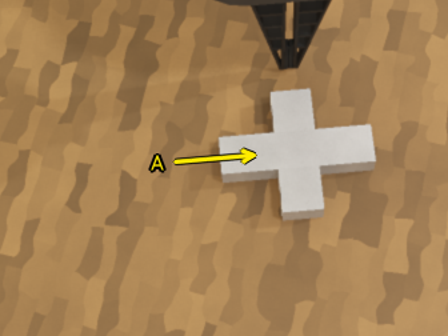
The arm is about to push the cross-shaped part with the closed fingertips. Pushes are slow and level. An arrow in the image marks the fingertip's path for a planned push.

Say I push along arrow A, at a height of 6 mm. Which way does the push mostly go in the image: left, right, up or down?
right

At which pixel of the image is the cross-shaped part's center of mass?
[296, 153]

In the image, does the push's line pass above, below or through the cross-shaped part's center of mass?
Through it

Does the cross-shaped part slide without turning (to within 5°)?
Yes
